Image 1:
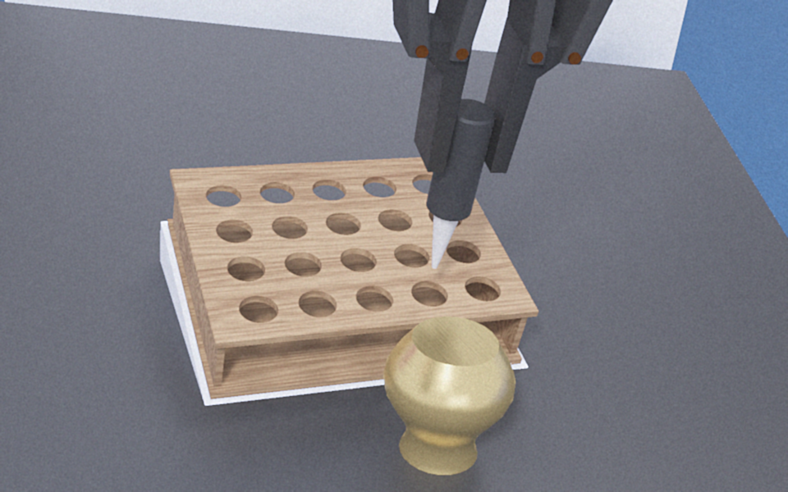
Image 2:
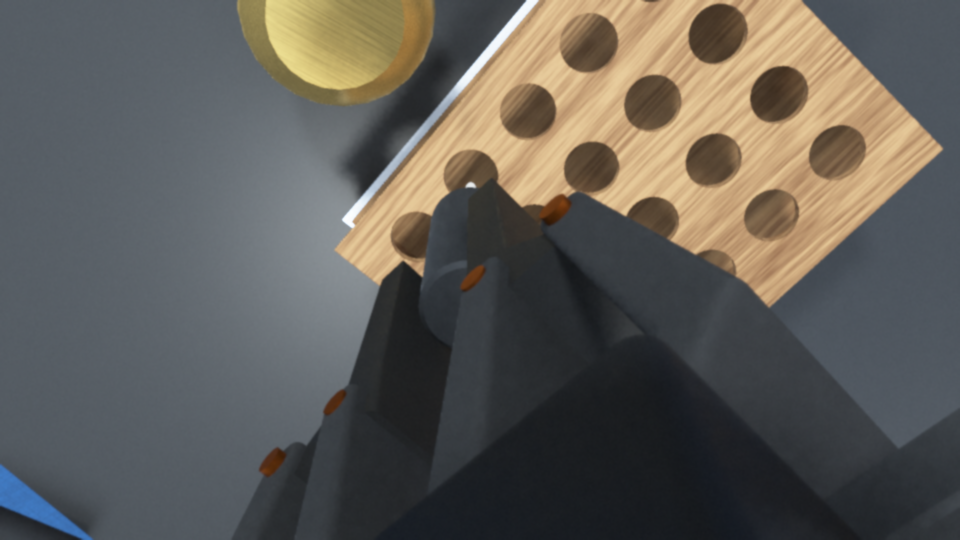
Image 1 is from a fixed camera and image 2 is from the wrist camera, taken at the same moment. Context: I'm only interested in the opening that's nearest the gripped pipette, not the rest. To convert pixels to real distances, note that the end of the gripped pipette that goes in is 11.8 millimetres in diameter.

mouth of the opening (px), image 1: (429, 293)
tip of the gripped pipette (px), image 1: (434, 266)
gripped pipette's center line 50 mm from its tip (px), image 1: (457, 169)
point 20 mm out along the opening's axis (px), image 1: (438, 259)
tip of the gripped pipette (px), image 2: (470, 186)
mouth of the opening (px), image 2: (471, 176)
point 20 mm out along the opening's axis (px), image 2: (468, 193)
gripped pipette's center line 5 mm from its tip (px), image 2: (470, 192)
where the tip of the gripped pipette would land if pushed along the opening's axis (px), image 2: (472, 173)
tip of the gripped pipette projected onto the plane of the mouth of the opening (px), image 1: (427, 294)
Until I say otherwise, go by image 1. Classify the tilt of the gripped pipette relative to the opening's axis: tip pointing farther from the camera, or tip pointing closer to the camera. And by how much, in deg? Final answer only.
closer, 3°
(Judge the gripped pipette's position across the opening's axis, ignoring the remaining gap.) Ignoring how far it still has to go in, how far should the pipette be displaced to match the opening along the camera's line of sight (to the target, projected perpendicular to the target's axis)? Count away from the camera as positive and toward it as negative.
+1 mm
